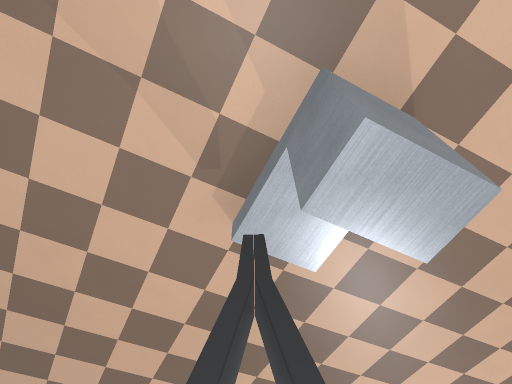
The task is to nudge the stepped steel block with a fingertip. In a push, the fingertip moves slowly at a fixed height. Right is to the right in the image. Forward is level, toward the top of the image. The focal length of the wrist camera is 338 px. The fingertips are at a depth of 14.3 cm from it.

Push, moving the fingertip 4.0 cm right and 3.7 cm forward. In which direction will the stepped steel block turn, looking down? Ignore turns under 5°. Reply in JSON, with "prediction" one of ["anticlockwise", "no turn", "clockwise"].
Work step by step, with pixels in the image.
The push goes from [253, 253] to [362, 177].
In the image, it goes mostly right.
The center of mass is at [344, 174]. Projected to the push's height, it's at [349, 183].
The push's line passes through the center of mass.
Pushing right, through the center of mass, slides it with almost no turn.
Answer: {"prediction": "no turn"}
